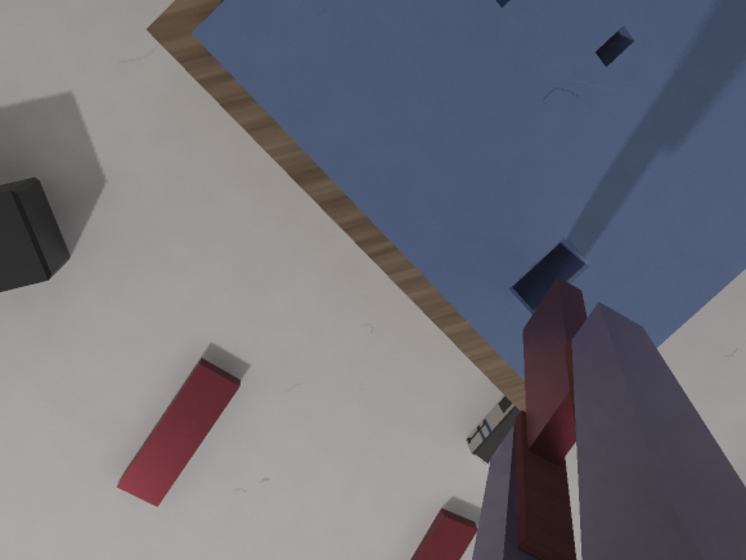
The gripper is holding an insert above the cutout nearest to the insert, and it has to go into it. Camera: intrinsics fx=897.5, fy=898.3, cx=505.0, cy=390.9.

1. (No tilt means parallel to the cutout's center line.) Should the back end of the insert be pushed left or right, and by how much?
Right, 12°
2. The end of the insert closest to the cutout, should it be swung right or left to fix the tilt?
It should be swung left.
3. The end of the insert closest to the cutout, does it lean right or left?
It leans right.
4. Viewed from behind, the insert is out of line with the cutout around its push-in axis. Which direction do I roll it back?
Clockwise
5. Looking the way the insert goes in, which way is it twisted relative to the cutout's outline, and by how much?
Counterclockwise, 19°
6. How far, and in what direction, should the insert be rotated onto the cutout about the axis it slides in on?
19 degrees clockwise
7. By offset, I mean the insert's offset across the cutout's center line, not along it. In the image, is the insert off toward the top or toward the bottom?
Bottom
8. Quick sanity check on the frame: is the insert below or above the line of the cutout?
Below
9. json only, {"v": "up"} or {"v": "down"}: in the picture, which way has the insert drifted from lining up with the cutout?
{"v": "down"}
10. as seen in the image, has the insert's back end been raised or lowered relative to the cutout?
it's been lowered.
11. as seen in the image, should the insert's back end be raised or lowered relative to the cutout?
it should be raised.
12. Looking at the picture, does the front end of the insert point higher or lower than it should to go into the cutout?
higher
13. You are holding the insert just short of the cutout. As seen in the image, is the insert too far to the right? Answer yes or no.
No
